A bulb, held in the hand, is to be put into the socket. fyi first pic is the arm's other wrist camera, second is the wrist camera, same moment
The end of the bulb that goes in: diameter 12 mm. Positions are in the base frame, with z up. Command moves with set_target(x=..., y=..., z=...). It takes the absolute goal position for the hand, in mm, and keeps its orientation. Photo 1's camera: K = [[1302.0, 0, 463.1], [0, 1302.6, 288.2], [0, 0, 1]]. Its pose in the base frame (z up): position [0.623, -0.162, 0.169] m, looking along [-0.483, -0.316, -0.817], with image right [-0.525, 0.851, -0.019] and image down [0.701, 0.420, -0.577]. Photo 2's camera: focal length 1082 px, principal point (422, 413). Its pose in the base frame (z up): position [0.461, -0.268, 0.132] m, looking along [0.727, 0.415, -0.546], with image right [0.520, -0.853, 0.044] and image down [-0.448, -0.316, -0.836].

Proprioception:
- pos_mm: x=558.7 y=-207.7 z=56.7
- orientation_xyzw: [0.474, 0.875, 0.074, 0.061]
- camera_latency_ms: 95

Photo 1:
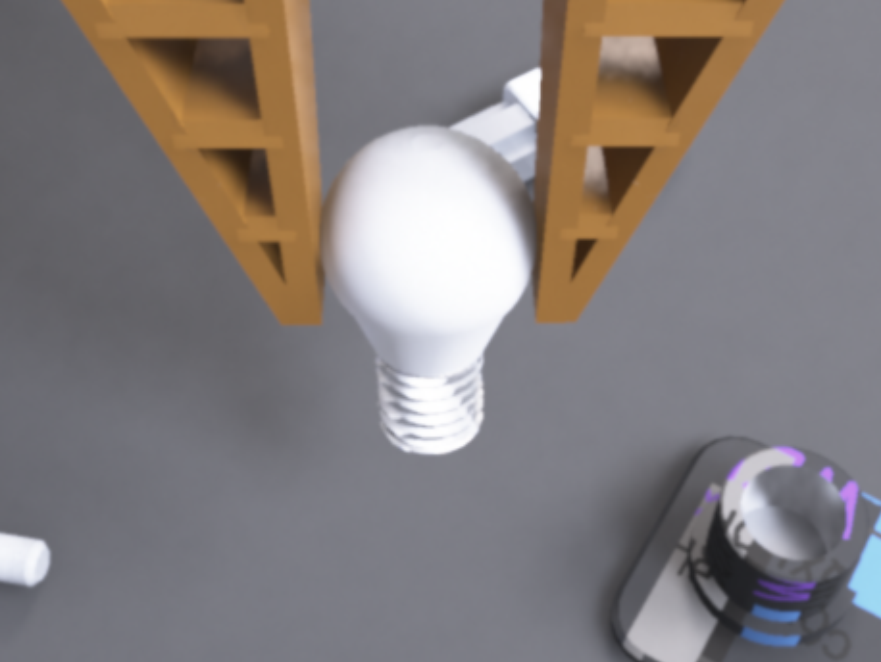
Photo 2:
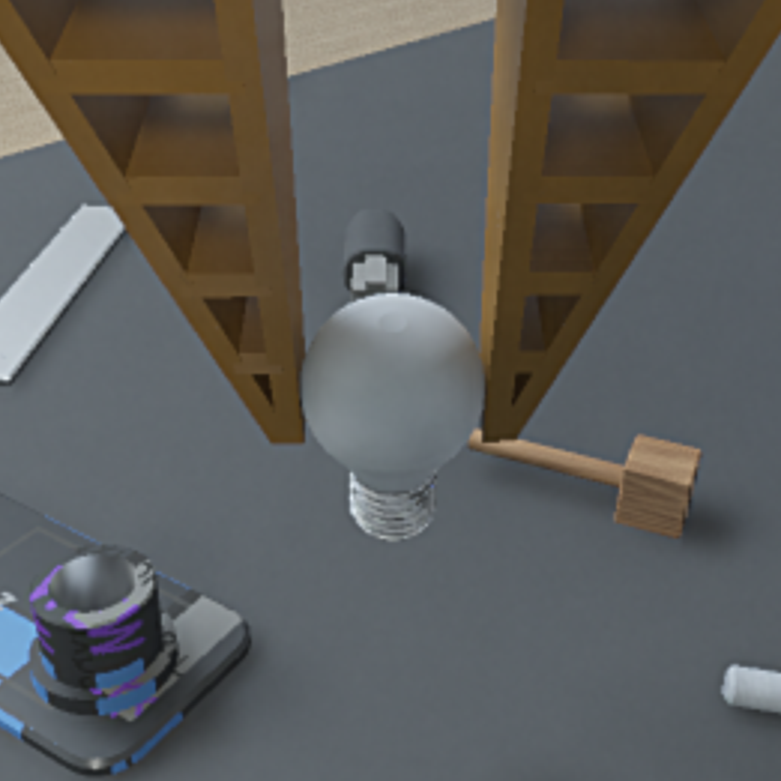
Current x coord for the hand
558.7 mm

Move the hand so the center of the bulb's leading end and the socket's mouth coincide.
set_target(x=537.8, y=-168.2, z=38.3)
